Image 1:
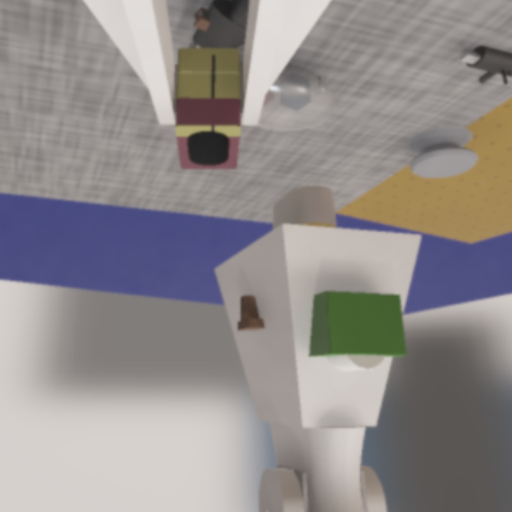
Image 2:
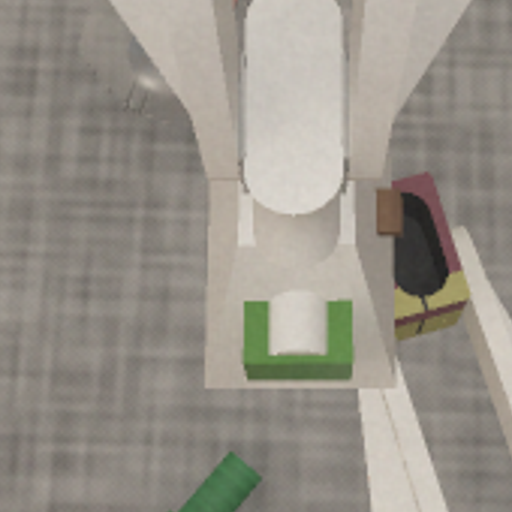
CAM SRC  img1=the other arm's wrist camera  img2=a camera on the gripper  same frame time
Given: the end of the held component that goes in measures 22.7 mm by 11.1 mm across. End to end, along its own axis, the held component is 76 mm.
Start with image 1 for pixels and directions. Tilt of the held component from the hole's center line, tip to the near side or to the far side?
Near side
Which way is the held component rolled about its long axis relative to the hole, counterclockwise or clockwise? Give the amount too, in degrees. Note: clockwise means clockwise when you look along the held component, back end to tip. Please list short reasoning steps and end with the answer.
Across its tip, its midline runs from [283, 196] to [320, 200]
Matched to the hole, that would run from [281, 198] to [322, 198]
So it's rolled about 16° clockwise
Answer: Clockwise, 16°
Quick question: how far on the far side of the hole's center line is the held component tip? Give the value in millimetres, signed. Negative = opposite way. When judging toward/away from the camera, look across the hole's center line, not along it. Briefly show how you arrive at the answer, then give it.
Image 1: tip at [302, 198], hole at [208, 149]
Image 2: tip at [301, 273], hole at [412, 244]
Let g be the gap along the axis, d the offset away from image 1's camera, and s the offset to the right in image 1
s ≈ 24.8 mm
In image 1 it looks 12.6 mm out along the axis: 0.91 g + 0.42 d - 0.04 s = 12.6
In image 2 it looks -11.0 mm out along the axis: 0.31 g + 0.76 d - 0.57 s = -11.0
Solving: g = 16.1 mm, d = -2.4 mm
Answer: -2.4
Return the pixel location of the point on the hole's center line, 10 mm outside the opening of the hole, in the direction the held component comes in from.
[208, 182]
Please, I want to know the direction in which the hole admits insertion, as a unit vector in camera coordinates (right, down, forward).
[0.00, -0.92, 0.39]
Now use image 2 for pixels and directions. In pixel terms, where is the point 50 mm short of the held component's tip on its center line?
[297, 170]
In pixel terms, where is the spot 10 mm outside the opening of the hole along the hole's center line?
[416, 229]
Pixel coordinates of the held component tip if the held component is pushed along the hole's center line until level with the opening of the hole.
[302, 294]
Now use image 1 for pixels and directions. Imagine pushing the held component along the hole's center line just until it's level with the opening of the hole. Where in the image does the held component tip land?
[298, 143]
